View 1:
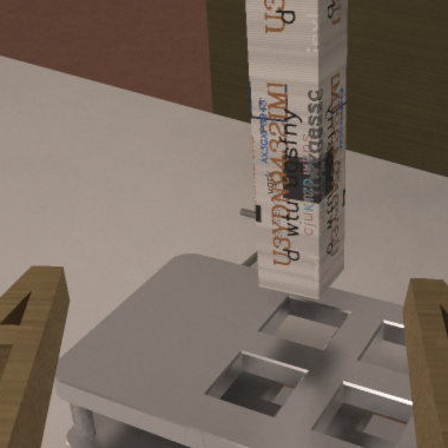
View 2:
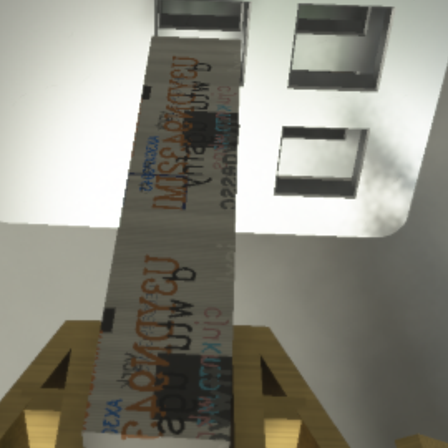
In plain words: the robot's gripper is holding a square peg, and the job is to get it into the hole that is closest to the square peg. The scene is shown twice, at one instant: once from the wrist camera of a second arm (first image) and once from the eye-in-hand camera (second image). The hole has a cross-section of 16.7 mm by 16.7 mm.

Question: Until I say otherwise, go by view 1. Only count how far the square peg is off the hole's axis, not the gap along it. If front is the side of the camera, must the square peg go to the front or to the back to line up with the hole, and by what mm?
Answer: To the front, 0.6 mm.

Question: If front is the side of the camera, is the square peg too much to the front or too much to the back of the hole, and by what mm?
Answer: Too much to the back, 0.6 mm.

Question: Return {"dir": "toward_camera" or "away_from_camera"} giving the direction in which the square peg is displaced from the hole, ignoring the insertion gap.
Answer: {"dir": "away_from_camera"}

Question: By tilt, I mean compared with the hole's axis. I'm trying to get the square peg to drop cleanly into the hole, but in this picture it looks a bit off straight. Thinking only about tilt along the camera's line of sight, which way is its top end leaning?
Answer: Away from the camera

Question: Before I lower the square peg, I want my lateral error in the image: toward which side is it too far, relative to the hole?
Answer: The left.

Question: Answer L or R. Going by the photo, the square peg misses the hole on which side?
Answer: L
